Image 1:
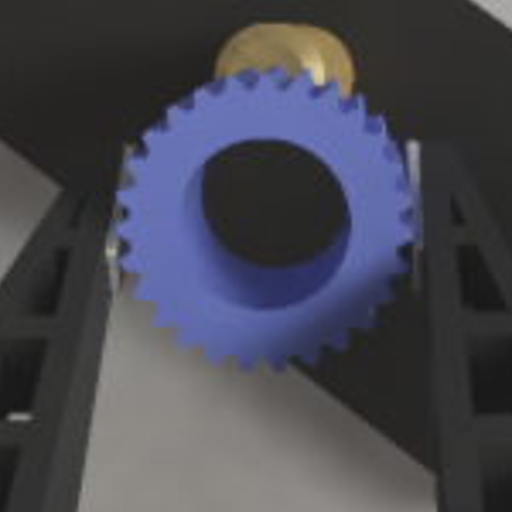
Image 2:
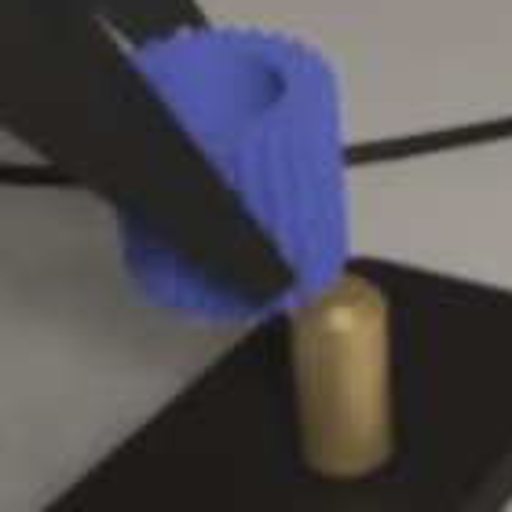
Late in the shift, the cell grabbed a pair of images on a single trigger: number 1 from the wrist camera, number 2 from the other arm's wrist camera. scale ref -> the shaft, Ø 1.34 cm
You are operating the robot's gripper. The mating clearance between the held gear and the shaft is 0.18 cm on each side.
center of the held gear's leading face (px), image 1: (275, 193)
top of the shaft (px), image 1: (266, 79)
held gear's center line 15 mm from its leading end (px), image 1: (268, 211)
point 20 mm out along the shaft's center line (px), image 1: (229, 82)
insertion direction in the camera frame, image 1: [0.16, 0.02, 0.99]
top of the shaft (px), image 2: (336, 291)
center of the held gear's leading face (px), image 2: (238, 253)
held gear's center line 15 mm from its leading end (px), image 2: (223, 151)
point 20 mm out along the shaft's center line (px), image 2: (327, 151)
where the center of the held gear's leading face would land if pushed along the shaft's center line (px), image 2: (244, 309)
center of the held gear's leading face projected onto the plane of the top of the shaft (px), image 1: (288, 187)
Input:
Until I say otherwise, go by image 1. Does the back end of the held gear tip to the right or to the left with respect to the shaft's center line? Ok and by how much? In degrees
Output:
8.0 deg right
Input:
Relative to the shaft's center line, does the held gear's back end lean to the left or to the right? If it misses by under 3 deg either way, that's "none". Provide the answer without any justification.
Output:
right
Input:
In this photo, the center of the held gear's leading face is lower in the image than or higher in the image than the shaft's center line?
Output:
lower
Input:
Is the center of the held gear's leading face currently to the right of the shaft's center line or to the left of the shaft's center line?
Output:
right
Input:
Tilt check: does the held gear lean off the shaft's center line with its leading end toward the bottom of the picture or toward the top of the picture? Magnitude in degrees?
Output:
2.0 deg up
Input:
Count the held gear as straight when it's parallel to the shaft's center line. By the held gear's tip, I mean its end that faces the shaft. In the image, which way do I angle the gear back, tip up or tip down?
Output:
Tip down
